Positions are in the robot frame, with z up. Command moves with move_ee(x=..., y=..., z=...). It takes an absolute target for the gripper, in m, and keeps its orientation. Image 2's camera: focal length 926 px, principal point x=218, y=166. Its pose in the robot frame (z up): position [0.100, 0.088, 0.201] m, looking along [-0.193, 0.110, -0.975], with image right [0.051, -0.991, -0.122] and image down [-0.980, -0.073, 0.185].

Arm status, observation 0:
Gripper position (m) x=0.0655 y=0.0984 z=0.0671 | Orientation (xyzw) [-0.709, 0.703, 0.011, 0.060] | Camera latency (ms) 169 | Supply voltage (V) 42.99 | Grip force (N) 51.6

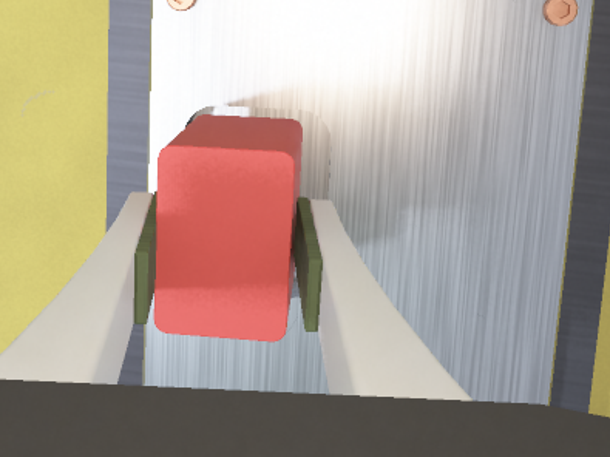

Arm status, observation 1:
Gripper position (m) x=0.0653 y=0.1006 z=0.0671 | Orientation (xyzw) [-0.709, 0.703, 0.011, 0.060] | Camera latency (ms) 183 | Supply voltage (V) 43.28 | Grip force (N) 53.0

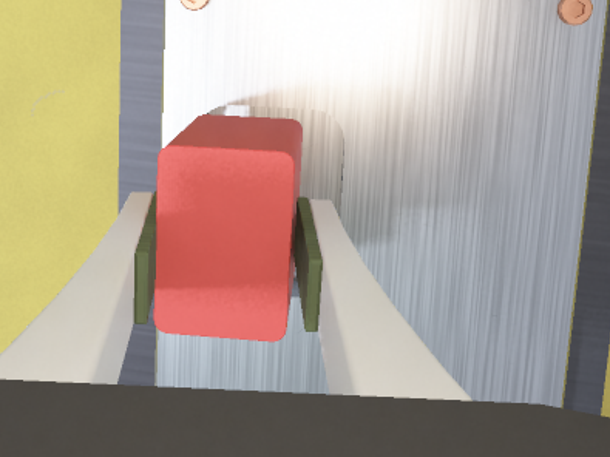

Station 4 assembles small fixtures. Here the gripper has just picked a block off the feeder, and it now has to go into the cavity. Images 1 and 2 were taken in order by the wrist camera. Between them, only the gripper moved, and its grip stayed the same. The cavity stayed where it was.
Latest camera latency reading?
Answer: 183 ms
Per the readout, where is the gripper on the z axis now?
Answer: 0.0671 m
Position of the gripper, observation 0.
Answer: x=0.0655 y=0.0984 z=0.0671
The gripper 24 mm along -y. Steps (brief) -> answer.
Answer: Now at x=0.0653 y=0.1006 z=0.0671
Move by x=0.0000 y=-0.0240 z=0.0000
x: 0.0653 + 0.0000 = 0.0653
y: 0.1006 - 0.0240 = 0.0766
z: 0.0671 + 0.0000 = 0.0671
Final answer: move_ee(x=0.0653, y=0.0766, z=0.0671)
